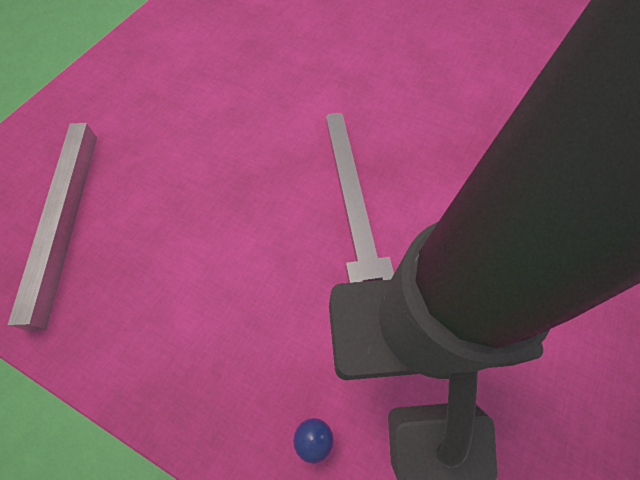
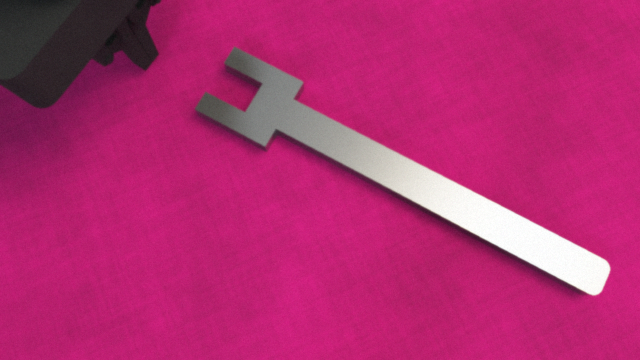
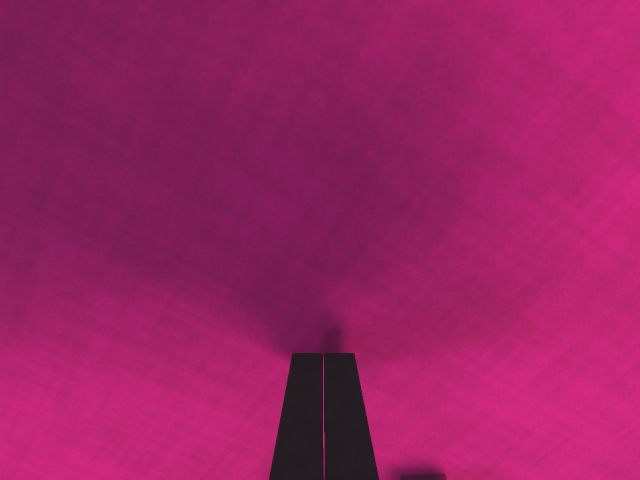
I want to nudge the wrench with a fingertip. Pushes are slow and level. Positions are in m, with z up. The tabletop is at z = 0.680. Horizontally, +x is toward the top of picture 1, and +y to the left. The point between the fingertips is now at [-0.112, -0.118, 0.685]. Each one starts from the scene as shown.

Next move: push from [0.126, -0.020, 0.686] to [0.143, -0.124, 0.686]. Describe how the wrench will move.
It slides, and turns clockwise by about 25° (seen from above).

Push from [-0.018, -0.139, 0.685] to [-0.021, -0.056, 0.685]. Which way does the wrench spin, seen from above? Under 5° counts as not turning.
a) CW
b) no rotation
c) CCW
a

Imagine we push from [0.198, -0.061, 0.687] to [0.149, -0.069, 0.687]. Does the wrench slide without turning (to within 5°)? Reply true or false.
true

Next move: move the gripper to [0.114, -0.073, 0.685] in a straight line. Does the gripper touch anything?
Yes

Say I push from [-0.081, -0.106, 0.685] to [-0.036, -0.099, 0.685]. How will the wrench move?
It slides along with almost no turn.

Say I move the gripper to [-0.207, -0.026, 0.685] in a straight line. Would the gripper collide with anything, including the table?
Yes.

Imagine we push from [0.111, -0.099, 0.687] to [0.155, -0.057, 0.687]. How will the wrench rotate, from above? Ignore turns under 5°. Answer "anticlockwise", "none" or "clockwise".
anticlockwise

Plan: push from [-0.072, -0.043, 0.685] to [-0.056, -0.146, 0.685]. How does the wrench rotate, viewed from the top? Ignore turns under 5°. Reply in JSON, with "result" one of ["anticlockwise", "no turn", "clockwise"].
{"result": "anticlockwise"}

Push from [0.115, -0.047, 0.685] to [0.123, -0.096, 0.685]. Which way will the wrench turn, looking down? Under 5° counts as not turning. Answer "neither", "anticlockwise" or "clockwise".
clockwise

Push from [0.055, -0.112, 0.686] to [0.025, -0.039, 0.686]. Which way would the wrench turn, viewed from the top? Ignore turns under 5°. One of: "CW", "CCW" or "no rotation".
CCW

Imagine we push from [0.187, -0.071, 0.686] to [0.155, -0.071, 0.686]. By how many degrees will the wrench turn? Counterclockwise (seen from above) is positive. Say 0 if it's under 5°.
0

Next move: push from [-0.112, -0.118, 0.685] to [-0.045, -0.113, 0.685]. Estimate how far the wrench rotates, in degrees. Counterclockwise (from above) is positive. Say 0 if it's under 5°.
0

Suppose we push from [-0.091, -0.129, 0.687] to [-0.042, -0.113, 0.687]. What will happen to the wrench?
It slides along with almost no turn.
